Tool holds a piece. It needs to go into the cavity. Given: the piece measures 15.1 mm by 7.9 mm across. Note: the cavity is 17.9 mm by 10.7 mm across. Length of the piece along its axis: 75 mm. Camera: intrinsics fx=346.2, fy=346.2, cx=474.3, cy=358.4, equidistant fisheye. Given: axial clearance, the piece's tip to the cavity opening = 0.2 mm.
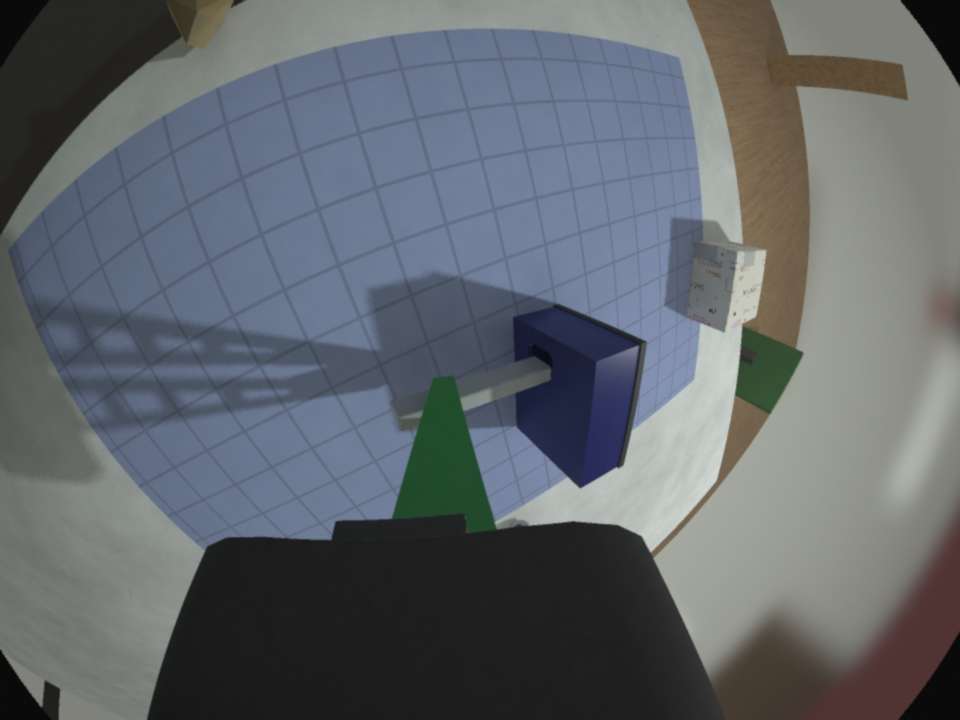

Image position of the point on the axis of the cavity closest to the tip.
[539, 359]
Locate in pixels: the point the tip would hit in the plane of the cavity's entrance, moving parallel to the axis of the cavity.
[542, 367]
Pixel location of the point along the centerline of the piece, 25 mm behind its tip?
[498, 382]
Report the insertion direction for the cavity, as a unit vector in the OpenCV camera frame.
[0.90, -0.26, 0.36]
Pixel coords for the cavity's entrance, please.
[539, 359]
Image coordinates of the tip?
[541, 368]
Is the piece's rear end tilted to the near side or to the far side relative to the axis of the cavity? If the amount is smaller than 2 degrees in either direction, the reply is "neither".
neither
